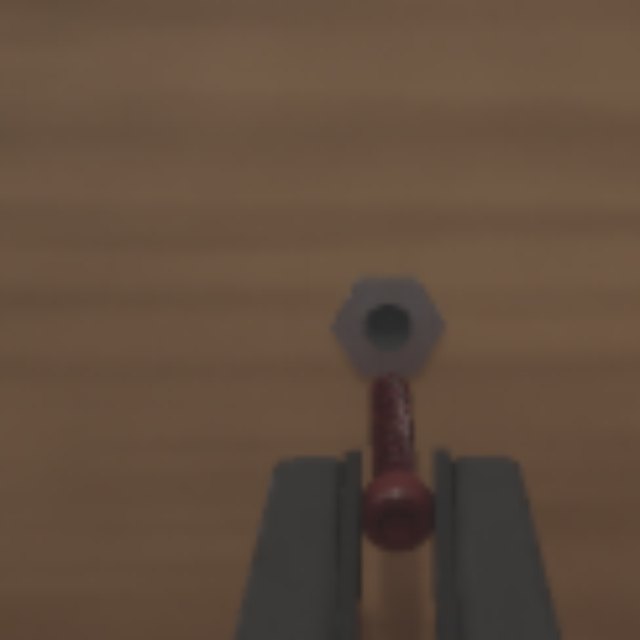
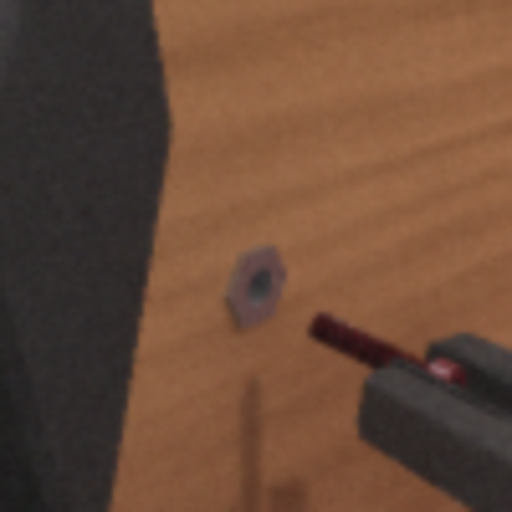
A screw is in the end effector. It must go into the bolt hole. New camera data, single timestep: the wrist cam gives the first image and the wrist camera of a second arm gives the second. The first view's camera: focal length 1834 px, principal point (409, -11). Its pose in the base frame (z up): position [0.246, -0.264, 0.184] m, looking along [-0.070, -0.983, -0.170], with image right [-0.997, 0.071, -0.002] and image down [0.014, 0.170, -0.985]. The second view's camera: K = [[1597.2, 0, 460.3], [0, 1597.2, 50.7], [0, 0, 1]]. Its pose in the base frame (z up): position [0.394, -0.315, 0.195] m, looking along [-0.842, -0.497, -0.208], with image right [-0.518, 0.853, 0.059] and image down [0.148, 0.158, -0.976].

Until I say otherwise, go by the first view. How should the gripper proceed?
Swing the screw's tail end 9° towards the camera, pivoting on its tip. Move the screw 2.6 mm towards the camera. Then slide it straight in.
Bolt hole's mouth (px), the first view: (388, 327)
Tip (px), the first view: (389, 390)
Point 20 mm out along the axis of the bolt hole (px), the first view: (388, 407)
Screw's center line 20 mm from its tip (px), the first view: (397, 515)
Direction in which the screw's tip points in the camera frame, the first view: [-0.04, -0.31, 0.95]
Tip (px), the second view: (317, 324)
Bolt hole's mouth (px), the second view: (259, 286)
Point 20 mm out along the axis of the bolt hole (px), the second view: (380, 326)
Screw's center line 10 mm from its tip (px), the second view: (379, 355)
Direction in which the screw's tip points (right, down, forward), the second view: [-0.82, -0.31, 0.48]
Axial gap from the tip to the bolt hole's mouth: 9.8 mm
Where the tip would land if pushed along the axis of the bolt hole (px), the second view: (259, 305)
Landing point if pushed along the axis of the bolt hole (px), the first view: (389, 352)

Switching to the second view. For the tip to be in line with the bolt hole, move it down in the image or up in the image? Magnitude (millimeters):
Up, 2.3 mm

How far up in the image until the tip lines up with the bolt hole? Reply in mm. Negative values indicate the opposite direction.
2.3
